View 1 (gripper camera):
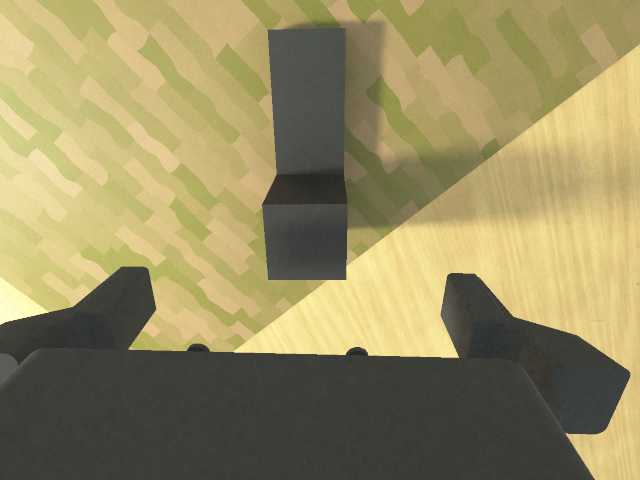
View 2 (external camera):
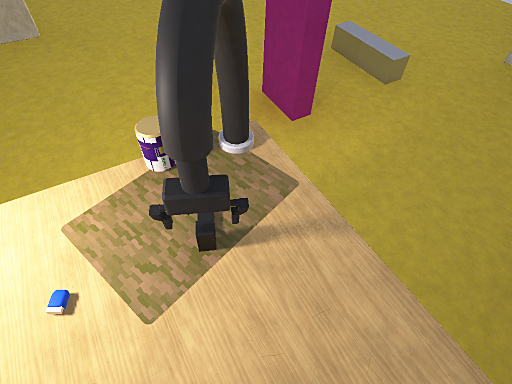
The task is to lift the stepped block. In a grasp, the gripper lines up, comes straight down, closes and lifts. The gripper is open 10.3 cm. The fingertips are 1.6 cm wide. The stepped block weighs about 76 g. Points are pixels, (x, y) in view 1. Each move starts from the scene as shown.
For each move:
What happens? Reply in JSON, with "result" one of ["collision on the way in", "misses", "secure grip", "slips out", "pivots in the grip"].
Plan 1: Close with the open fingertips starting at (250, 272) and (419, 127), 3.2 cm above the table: {"result": "secure grip"}
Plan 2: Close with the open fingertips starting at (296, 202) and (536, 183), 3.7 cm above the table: {"result": "collision on the way in"}
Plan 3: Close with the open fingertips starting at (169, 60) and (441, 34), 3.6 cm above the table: {"result": "misses"}
